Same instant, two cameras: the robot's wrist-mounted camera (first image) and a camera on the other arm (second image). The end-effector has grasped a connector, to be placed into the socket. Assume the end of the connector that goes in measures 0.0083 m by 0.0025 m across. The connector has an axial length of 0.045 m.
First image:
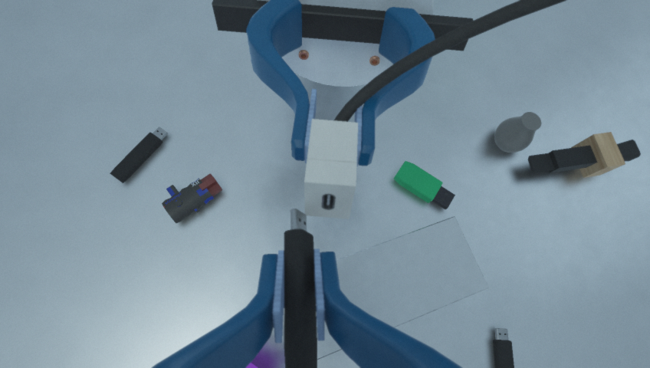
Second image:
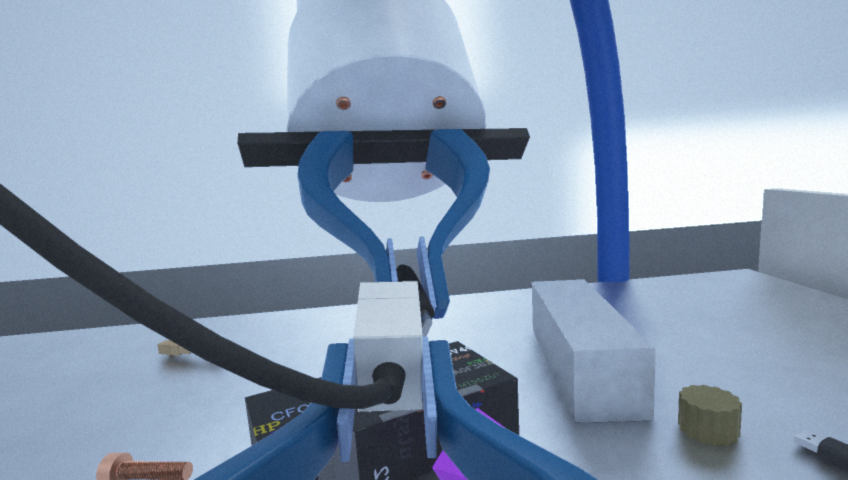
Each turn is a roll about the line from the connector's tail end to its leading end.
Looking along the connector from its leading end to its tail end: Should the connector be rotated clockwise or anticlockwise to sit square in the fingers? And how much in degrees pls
24.8 degrees anticlockwise
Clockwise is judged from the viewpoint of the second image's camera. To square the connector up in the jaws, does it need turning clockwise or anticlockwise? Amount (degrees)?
24.8 degrees anticlockwise
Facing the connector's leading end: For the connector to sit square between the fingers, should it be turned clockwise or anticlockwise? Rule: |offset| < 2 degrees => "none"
anticlockwise
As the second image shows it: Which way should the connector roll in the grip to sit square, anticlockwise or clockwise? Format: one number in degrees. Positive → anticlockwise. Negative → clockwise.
+24.8
